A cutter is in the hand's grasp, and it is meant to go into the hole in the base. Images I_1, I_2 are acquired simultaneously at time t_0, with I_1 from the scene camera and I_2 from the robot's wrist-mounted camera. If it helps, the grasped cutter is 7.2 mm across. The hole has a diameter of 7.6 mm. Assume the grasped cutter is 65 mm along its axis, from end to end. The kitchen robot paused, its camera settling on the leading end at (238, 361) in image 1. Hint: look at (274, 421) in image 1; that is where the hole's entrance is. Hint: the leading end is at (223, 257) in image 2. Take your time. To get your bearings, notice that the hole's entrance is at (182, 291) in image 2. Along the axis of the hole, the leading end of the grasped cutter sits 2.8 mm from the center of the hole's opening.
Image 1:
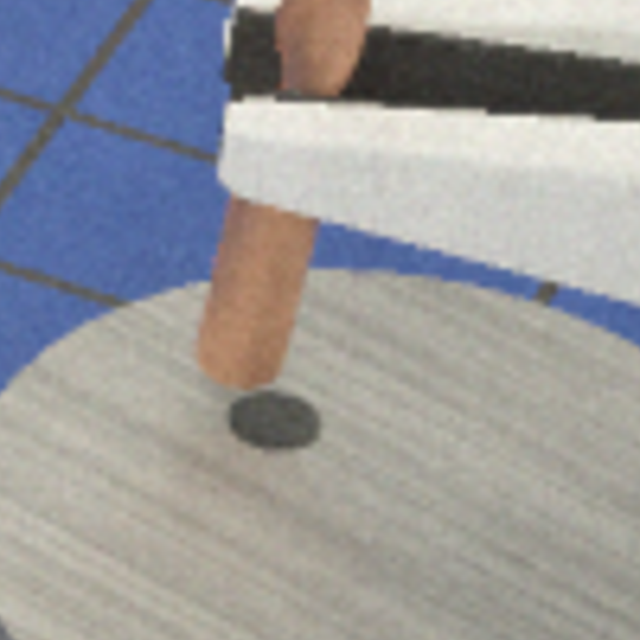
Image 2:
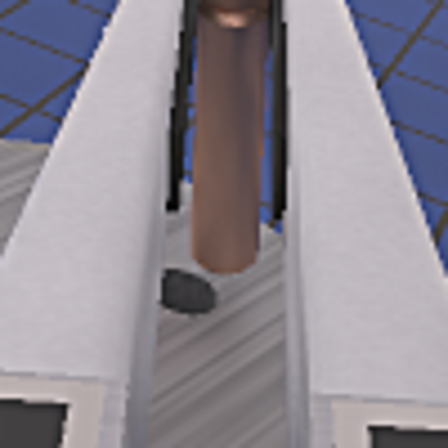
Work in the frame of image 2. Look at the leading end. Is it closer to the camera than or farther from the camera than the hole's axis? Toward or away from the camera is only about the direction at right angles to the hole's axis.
farther
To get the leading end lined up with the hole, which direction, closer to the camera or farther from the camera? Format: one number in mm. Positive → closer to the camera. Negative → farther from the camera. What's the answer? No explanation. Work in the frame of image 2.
3.6
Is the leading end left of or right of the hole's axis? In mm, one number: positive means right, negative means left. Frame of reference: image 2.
3.4
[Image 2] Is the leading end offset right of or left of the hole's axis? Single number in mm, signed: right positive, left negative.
3.4
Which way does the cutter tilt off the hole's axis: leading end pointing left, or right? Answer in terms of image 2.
right
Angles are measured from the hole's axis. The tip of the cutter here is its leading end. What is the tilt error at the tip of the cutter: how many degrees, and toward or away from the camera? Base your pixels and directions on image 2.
5° away from the camera
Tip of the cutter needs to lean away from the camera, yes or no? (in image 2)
No
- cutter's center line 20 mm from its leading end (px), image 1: (279, 190)
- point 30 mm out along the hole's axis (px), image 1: (315, 117)
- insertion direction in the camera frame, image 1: [-0.04, 0.81, 0.59]
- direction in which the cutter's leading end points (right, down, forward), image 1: [-0.08, 0.69, 0.72]
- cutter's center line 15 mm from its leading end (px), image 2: (229, 129)
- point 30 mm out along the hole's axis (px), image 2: (242, 23)
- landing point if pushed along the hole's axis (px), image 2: (218, 281)
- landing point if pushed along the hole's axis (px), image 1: (234, 388)
